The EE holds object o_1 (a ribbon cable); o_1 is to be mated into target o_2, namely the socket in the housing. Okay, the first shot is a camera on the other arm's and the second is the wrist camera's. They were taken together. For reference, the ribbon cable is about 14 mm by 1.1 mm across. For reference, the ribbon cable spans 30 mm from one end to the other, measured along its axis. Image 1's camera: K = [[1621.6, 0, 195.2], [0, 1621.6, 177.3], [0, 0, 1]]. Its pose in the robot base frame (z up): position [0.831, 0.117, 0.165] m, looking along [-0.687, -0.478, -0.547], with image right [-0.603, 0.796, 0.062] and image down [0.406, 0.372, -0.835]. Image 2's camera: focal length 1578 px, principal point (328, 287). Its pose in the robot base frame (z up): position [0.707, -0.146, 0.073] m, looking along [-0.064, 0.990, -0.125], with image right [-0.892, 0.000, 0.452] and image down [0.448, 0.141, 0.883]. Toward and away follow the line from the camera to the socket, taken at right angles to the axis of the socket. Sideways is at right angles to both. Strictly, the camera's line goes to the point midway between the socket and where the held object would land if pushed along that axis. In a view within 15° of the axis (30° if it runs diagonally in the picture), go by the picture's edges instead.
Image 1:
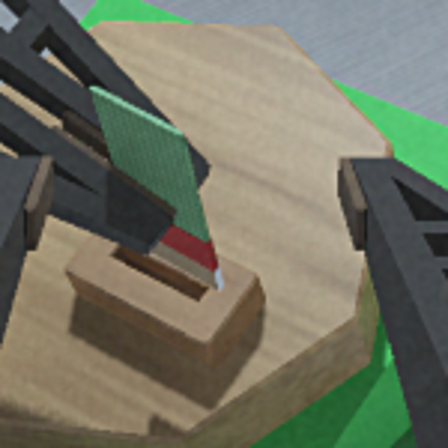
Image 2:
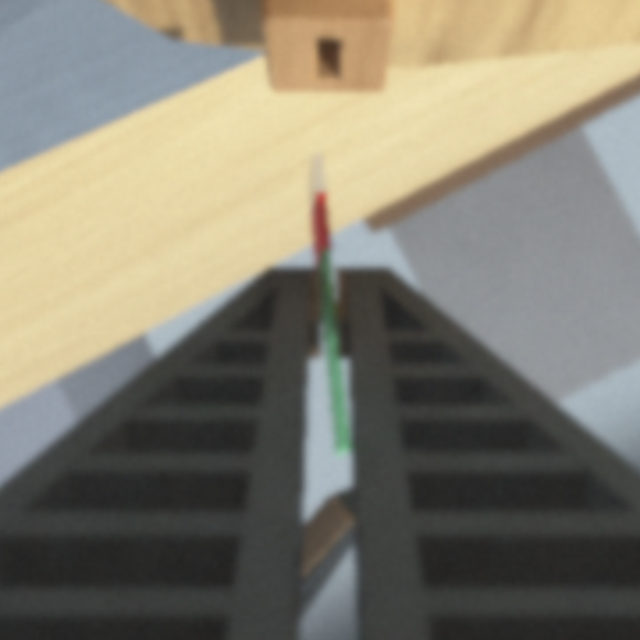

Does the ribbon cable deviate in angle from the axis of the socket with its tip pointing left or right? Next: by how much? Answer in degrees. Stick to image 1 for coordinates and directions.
left, 5 degrees
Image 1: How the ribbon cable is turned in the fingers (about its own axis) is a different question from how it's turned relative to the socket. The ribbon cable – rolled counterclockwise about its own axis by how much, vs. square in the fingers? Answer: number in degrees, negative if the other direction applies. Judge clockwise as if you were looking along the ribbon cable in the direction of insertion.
-3
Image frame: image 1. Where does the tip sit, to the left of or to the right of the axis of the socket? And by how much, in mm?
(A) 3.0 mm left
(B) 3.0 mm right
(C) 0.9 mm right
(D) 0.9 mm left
B
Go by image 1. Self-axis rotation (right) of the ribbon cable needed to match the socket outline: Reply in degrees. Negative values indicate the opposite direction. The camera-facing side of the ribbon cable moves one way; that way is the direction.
3
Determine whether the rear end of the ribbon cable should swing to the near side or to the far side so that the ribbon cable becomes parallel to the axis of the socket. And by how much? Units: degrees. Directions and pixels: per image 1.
near side, 3 degrees
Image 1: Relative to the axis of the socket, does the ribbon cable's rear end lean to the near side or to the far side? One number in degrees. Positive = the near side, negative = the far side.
-3
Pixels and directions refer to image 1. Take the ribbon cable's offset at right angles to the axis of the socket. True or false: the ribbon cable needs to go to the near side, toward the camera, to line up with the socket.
False
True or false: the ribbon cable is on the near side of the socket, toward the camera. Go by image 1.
True
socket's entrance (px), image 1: (158, 271)
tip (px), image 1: (180, 264)
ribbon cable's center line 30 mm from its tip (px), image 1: (136, 111)
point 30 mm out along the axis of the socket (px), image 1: (99, 146)
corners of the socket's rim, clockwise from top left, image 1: (120, 243), (208, 287), (198, 301), (110, 256)
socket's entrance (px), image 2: (327, 61)
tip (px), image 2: (314, 168)
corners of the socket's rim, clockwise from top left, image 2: (315, 39), (339, 39), (338, 81), (316, 81)
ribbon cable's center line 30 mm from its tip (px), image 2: (342, 449)
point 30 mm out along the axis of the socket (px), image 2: (325, 351)
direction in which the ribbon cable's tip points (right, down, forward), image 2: [-0.10, -0.99, 0.14]
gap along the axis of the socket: 9.7 mm
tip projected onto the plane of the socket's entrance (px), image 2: (315, 80)
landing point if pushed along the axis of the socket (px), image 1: (196, 301)
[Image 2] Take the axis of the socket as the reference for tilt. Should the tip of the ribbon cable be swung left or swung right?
It should be swung right.
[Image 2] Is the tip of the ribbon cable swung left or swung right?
It's swung left.
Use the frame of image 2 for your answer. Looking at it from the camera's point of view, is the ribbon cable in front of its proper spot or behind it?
behind
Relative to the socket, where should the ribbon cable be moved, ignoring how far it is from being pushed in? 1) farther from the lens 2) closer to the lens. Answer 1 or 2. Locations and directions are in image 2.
2
